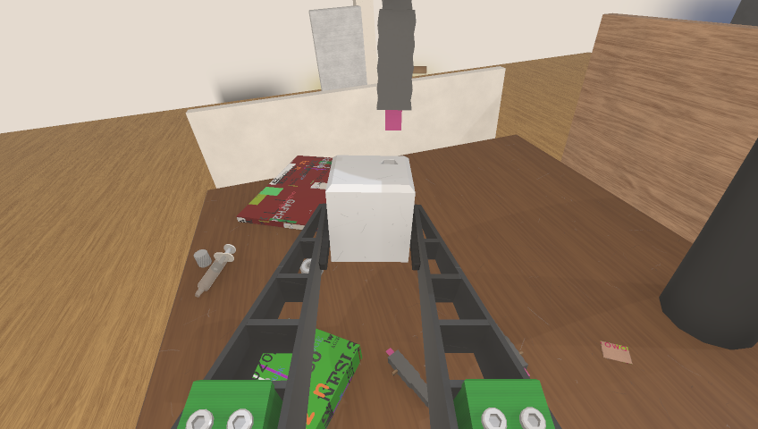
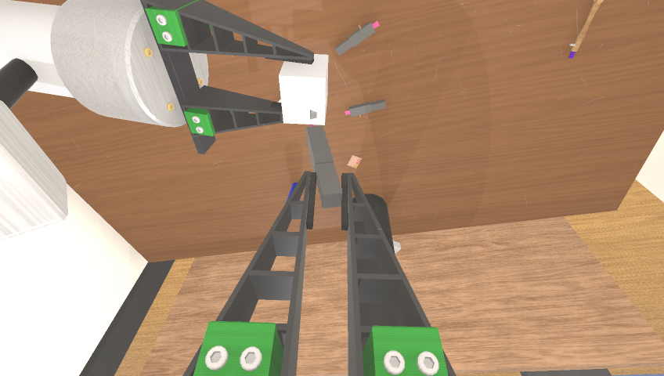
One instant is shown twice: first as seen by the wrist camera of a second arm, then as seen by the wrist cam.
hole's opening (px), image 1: (389, 161)
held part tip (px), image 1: (392, 129)
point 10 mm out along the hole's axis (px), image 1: (390, 135)
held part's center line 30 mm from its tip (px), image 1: (395, 31)
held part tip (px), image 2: (312, 127)
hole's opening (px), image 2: (313, 115)
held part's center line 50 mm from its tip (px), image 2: (330, 193)
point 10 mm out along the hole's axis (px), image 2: (311, 124)
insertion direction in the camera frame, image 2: [0.04, -0.71, 0.70]
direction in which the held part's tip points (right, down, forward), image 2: [-0.20, -0.70, 0.68]
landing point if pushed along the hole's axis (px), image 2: (314, 116)
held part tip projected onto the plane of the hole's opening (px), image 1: (391, 160)
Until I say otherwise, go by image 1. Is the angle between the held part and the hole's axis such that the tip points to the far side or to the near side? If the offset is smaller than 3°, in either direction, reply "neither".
near side
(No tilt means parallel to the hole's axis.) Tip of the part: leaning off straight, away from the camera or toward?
Toward
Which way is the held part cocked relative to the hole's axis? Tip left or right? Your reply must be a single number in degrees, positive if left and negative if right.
-1
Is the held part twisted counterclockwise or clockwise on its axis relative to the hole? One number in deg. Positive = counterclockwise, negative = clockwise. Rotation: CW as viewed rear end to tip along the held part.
0
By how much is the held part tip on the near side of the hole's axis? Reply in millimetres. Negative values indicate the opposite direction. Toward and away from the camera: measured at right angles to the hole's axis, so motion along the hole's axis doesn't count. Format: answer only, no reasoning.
-0.8
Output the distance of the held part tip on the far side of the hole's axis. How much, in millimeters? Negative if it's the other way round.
0.8
